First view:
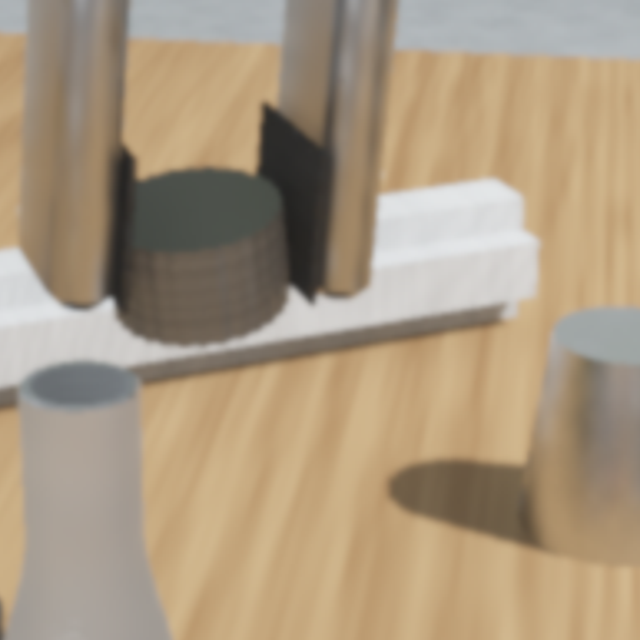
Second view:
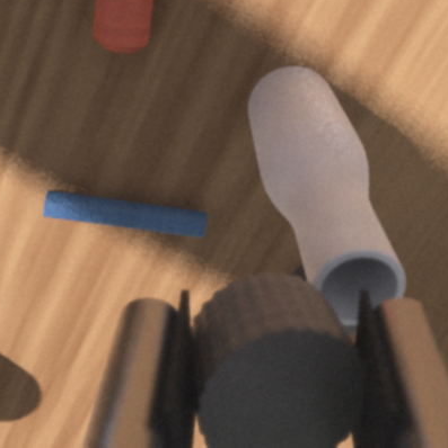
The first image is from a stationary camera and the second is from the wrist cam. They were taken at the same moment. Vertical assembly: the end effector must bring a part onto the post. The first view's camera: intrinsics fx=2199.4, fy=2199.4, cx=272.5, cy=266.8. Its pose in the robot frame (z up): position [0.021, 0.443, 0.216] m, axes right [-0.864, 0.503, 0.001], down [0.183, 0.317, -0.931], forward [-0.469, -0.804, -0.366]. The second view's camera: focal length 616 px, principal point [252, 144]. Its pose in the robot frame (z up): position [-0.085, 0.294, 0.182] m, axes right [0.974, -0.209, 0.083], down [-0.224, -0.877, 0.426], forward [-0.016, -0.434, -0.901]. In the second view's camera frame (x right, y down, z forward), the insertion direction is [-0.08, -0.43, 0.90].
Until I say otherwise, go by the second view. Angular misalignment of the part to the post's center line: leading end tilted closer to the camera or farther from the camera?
farther
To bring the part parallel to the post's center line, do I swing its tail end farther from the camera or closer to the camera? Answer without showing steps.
farther
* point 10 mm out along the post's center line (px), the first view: [76, 303]
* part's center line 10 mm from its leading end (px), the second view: [281, 390]
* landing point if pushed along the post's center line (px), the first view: [202, 364]
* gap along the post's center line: 8.0 mm
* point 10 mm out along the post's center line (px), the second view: [377, 337]
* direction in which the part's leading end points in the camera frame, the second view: [-0.20, -0.32, 0.93]
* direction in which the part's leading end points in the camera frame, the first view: [0.08, 0.87, 0.49]
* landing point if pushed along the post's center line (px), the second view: [257, 300]
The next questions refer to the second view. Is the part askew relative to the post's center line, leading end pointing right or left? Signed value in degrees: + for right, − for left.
-8
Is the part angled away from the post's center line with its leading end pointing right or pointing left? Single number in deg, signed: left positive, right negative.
8
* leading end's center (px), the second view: [262, 339]
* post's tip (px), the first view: [79, 383]
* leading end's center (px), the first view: [201, 300]
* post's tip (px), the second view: [359, 289]
